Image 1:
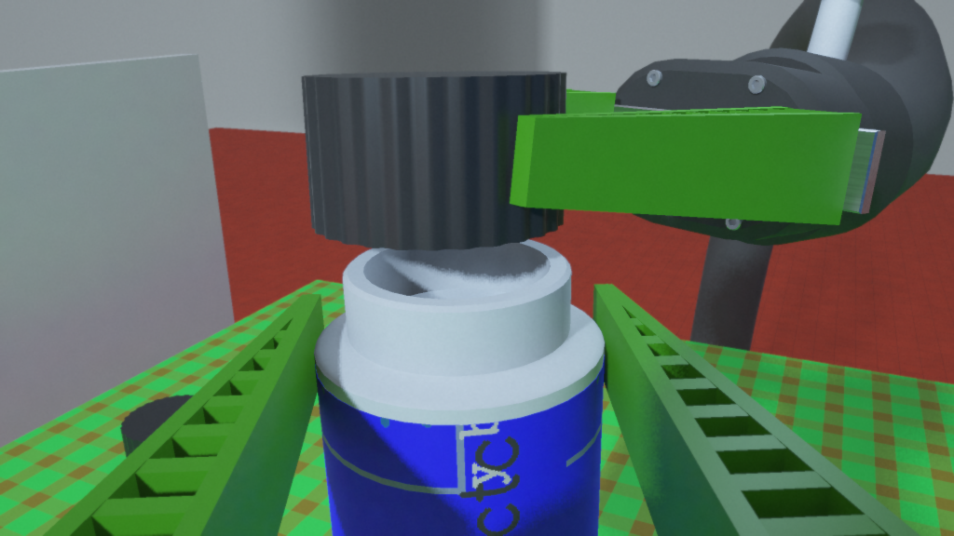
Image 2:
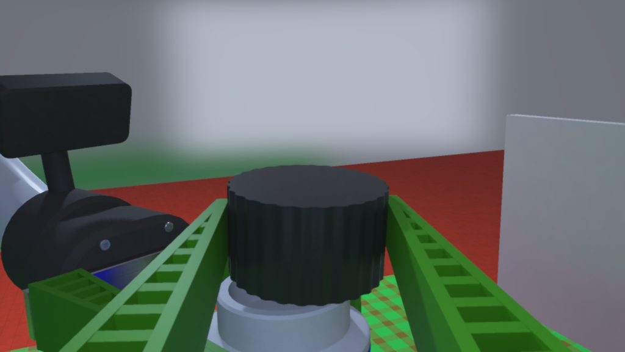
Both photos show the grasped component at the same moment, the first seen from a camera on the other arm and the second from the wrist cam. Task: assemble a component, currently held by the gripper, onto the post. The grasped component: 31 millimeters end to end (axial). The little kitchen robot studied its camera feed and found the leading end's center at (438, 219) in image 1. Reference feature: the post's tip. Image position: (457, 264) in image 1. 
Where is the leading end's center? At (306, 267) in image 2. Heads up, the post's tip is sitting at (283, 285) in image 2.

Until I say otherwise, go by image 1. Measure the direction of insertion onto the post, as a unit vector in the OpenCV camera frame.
[0.02, 0.94, 0.33]
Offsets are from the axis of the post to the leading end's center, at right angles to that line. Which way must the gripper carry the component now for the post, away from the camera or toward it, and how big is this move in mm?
Toward the camera, 8.0 mm.
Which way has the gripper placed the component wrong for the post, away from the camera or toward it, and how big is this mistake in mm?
Away from the camera, 8.0 mm.
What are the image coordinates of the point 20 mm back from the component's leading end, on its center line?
(436, 126)
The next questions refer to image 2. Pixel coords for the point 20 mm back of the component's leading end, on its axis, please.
(307, 213)
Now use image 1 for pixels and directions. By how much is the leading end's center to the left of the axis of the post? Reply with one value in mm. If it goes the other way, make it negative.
3.6
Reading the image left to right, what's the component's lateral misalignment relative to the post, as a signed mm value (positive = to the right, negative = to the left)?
-3.6 mm
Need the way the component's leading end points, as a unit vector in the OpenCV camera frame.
[0.01, 0.96, 0.26]
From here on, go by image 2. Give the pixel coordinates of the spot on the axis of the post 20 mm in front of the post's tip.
(281, 231)
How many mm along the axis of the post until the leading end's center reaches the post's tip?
7.6 mm
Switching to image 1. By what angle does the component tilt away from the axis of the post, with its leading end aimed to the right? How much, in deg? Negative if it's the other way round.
-1
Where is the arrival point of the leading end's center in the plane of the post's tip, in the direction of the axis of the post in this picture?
(440, 252)
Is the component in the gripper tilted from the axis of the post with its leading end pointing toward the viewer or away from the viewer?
toward
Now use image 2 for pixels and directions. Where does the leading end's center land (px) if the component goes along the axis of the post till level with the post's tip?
(306, 287)
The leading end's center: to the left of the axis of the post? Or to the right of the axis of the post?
right
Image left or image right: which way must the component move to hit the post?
Image left
